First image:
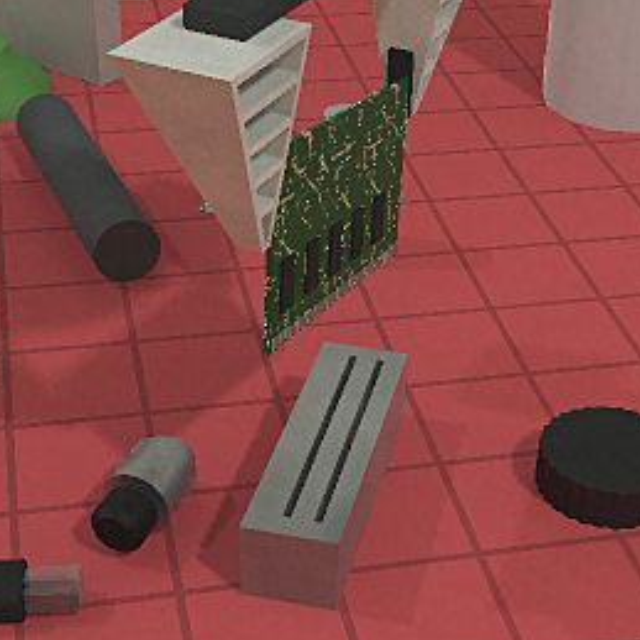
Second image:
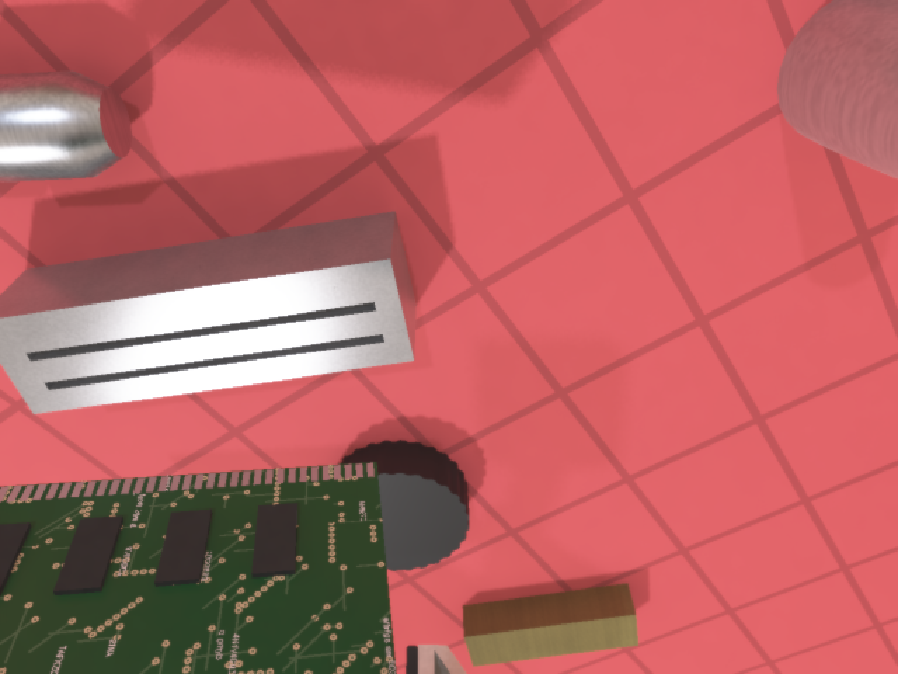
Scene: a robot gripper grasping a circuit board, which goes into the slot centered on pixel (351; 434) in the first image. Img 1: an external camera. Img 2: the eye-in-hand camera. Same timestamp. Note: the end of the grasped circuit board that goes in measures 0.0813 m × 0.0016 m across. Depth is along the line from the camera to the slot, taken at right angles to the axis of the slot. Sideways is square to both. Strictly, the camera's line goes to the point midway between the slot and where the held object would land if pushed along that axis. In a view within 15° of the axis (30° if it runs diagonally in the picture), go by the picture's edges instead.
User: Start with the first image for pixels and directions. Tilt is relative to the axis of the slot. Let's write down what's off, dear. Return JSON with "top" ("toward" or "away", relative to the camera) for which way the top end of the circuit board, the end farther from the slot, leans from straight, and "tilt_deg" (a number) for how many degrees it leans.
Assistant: {"top": "away", "tilt_deg": 8}
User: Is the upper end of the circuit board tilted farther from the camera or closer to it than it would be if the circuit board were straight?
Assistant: farther
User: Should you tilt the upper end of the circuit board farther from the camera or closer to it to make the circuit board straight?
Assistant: closer
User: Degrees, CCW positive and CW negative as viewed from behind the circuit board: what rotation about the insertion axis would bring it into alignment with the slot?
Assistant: 12°
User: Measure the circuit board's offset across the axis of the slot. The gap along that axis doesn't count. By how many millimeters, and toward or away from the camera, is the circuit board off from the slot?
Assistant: 3.5 mm away from the camera.
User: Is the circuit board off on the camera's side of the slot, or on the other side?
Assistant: the other side
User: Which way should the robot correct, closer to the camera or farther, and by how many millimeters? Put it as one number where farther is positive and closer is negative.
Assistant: -3.5 mm
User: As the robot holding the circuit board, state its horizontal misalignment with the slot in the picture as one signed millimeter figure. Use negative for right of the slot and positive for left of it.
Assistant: +5.8 mm
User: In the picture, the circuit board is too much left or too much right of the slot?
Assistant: Too much left
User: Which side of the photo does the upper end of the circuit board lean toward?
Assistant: The right.
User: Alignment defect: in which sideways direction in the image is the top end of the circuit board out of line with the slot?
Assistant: Right
